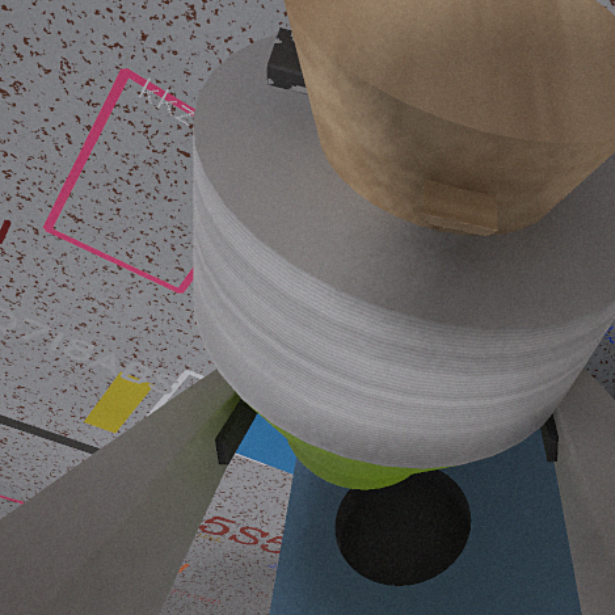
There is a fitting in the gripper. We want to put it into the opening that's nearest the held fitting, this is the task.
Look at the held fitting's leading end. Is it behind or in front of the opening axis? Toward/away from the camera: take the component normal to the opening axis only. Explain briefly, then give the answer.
Leading end at (359, 426), opening at (403, 520)
Gap along the axis ≈ 30.0 mm
Pushed straight in, it lands at (374, 506)
Its miss has a component of 19.7 px away from the viewer
Scale that way ≈ 4.11 px/mm
Offset = 19.7 / 4.11 = 4.8 mm
Answer: Behind
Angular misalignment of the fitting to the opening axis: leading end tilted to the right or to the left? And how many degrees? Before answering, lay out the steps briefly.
Leading end at (359, 426)
50 mm back along its center line: (420, 225)
If it were straight, that would be at (316, 212)
The difference has a component of 99.7 px to the right
At about 7.41 px/mm, that's 99.7 / 7.41 = 13.5 mm
Its back end leans asin(13.5 / 50) = 16° that way, so its leading end points to the left
Answer: 16° left
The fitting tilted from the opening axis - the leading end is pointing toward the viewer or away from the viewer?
Away
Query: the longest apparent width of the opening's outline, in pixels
137
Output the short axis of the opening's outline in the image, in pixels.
121
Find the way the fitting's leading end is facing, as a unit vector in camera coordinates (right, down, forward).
[-0.28, 0.62, 0.73]
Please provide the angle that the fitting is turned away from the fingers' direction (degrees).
64
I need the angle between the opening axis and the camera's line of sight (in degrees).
28
